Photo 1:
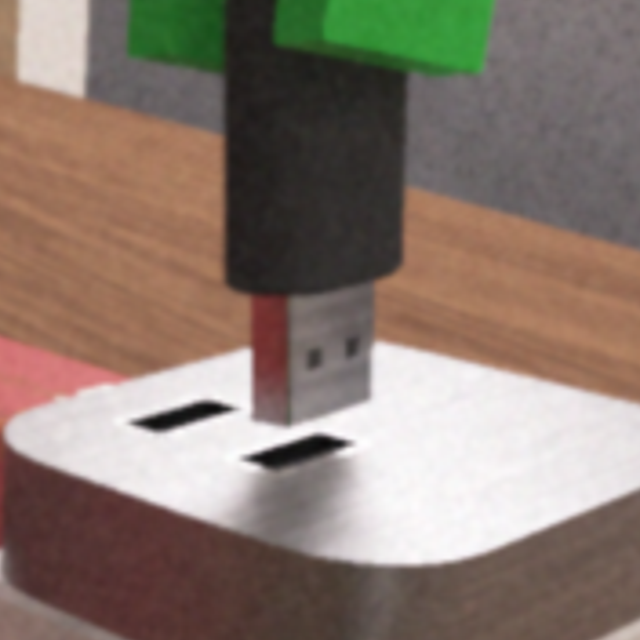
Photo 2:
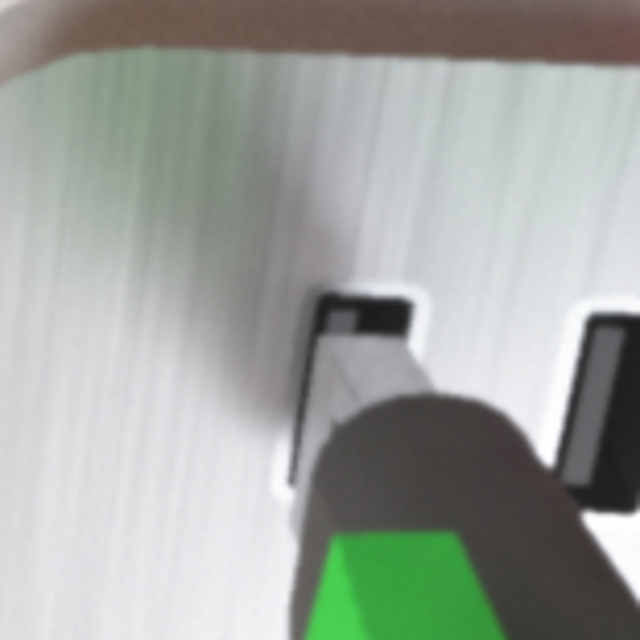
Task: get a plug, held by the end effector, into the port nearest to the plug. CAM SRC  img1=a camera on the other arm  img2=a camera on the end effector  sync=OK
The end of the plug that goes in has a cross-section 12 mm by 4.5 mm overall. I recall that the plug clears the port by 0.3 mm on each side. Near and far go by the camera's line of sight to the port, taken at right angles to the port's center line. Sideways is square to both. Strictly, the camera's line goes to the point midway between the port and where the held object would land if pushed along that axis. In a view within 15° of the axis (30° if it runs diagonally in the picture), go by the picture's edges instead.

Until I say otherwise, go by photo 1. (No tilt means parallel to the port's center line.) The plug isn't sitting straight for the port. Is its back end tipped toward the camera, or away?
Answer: Away
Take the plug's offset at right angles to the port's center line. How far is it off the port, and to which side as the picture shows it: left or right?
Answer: 0.8 mm to the right
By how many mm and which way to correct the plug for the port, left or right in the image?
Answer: 0.8 mm left
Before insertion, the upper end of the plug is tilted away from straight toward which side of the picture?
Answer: Left
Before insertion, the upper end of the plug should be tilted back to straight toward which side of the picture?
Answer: Right
